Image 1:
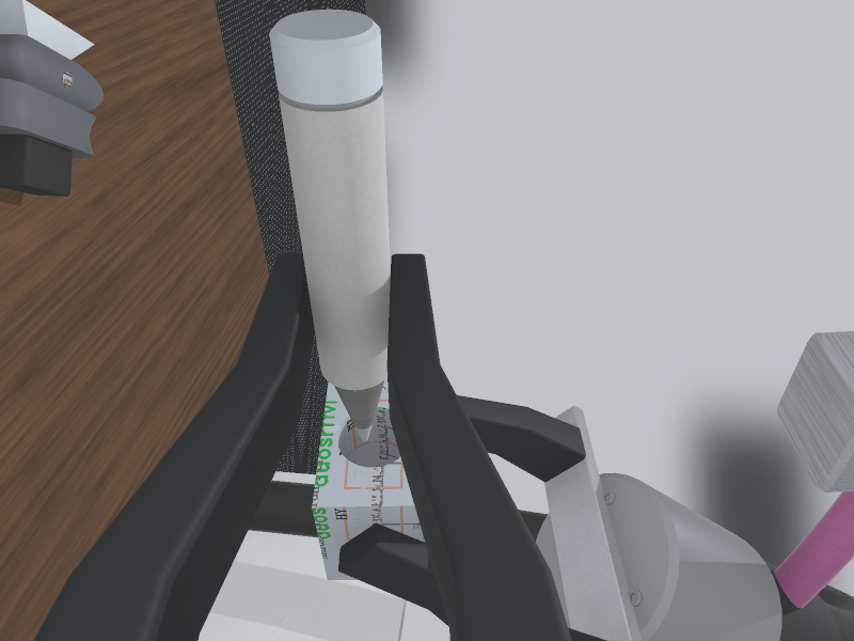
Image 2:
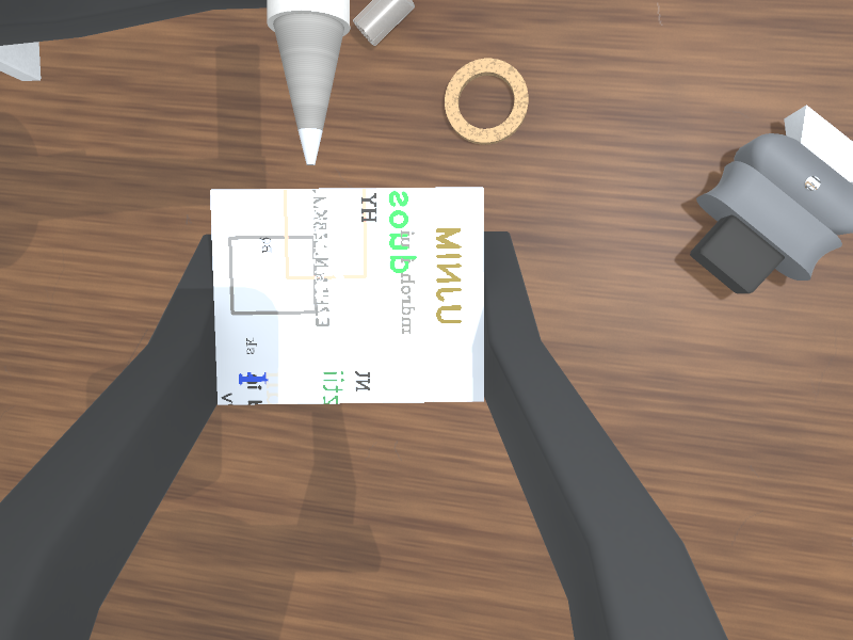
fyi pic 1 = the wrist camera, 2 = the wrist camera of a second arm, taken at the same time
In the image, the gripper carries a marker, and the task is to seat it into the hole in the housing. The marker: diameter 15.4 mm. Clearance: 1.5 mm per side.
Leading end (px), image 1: (364, 438)
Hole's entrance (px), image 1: (374, 435)
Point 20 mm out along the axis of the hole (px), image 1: (369, 382)
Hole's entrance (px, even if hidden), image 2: (339, 197)
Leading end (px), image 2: (310, 164)
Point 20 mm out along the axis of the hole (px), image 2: (336, 90)
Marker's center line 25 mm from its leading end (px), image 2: (309, 31)
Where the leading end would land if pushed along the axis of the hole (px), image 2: (311, 198)
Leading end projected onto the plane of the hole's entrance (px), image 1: (366, 454)
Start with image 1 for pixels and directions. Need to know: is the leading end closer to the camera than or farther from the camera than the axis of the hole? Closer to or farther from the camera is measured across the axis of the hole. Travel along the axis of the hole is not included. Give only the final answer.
Closer
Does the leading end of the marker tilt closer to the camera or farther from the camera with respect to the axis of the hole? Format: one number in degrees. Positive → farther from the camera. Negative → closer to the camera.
-1
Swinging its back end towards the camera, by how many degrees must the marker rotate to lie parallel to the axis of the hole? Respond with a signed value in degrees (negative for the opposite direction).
+1
